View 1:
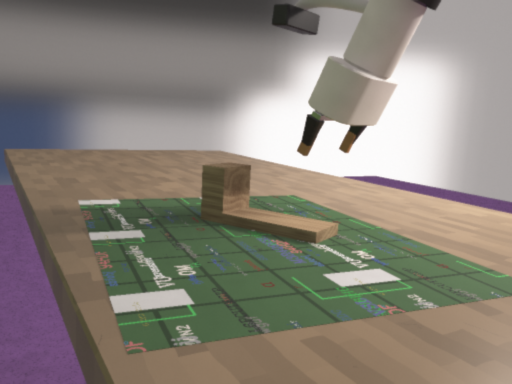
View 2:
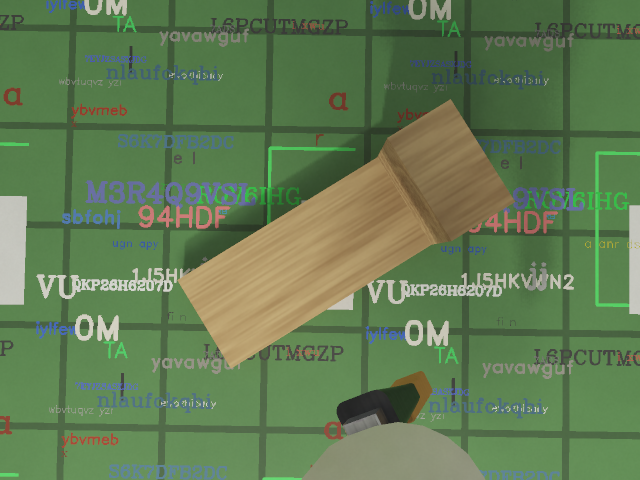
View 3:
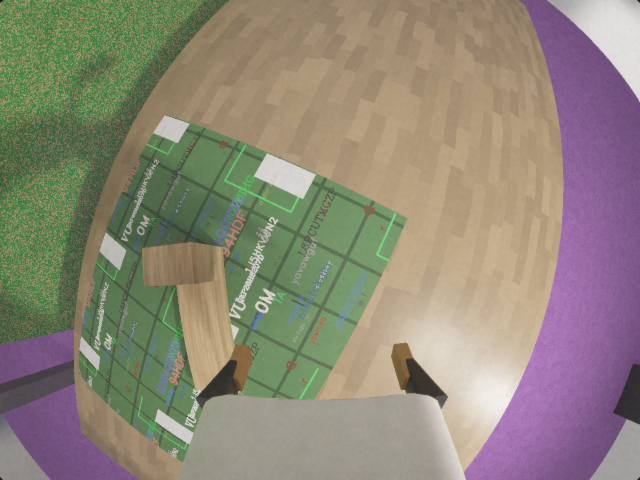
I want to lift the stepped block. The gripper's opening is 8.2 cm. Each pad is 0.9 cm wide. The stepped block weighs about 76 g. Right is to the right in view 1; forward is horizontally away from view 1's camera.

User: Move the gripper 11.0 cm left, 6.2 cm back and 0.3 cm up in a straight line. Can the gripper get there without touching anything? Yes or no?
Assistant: Yes
